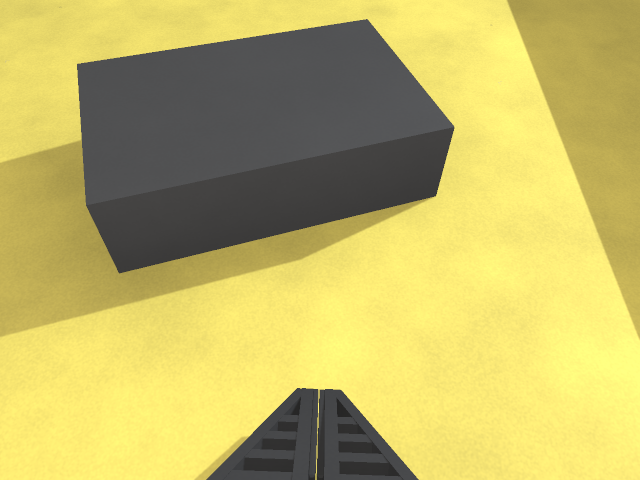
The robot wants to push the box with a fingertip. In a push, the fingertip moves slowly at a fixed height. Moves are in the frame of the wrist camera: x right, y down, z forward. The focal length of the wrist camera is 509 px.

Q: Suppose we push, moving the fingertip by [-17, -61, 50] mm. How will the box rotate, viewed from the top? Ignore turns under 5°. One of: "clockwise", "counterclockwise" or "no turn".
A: no turn

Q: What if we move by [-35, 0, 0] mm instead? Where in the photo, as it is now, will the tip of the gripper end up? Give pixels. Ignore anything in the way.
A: [170, 402]
